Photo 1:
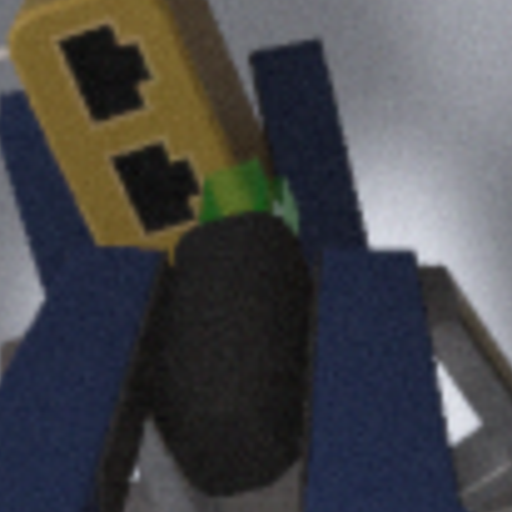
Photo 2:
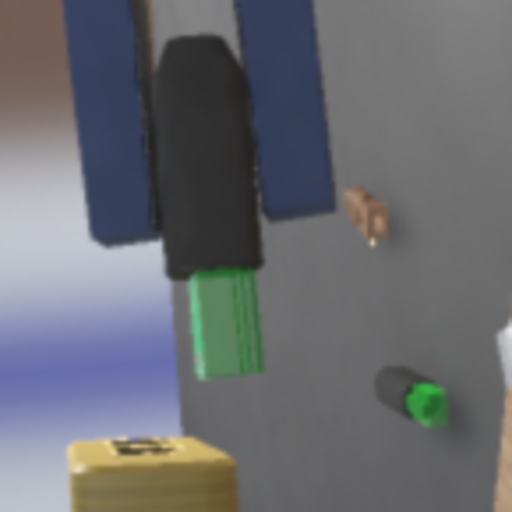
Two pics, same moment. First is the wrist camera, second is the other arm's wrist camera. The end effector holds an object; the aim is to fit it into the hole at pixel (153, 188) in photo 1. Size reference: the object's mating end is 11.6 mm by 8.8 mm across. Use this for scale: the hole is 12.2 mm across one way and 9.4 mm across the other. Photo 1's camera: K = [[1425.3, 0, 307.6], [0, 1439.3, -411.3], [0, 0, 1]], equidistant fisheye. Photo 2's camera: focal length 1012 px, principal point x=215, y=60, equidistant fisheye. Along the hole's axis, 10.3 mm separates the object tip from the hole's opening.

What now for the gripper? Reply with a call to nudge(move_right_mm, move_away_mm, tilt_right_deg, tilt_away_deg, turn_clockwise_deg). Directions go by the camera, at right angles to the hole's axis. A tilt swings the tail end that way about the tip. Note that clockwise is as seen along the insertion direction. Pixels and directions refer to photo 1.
nudge(-11.8, 3.9, 2, 0, -2)
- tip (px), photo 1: x=247, y=205
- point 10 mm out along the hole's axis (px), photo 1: x=149, y=226
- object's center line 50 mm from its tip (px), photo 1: x=228, y=454
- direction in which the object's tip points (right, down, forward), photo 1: [0.00, -0.05, 1.00]
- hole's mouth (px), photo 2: x=141, y=451
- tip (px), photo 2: x=224, y=376
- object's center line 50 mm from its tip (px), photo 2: x=194, y=45
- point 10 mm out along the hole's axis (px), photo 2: x=137, y=382
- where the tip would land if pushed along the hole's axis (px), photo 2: x=227, y=446
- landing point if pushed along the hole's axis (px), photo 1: x=247, y=168

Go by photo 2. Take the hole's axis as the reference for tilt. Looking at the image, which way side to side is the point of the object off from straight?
Right

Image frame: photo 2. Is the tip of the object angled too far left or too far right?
Too far right
